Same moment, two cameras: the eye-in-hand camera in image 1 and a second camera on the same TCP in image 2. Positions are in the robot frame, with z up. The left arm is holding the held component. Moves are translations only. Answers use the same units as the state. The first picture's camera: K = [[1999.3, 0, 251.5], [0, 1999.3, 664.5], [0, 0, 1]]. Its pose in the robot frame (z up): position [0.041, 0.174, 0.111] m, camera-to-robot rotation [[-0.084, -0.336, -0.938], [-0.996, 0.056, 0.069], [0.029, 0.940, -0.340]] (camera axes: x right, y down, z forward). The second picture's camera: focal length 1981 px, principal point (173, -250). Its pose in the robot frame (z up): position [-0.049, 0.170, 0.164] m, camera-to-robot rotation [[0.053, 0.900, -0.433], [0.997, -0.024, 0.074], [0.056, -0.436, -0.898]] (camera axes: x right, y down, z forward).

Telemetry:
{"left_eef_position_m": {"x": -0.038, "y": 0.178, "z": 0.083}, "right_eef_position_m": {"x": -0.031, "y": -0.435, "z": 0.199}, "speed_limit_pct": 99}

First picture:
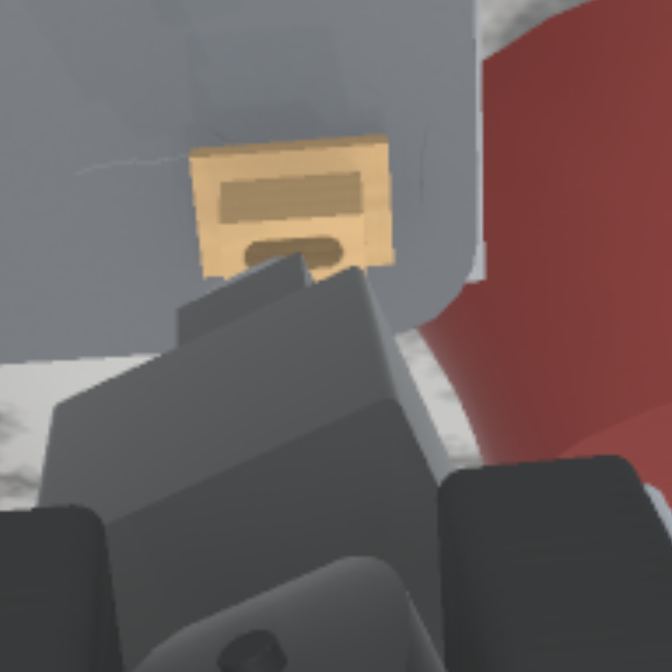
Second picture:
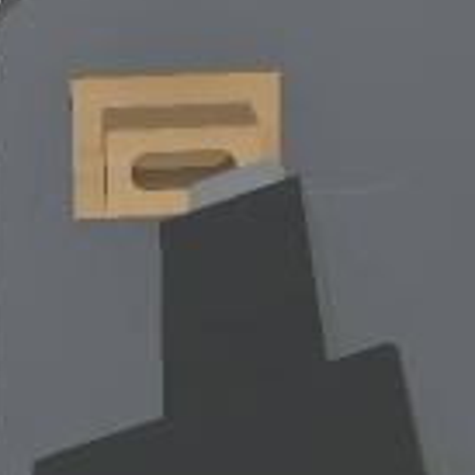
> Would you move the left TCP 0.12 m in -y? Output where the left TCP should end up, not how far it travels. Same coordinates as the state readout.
{"x": -0.038, "y": 0.058, "z": 0.083}
